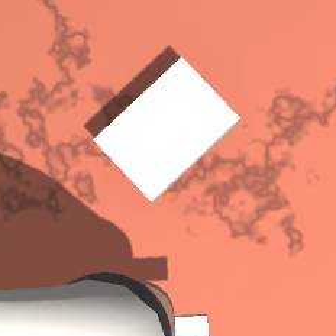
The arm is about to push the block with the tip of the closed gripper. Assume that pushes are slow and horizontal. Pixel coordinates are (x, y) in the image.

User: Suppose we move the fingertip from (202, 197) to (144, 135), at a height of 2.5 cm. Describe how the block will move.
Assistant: It slides, and turns clockwise by about 45° (seen from above).
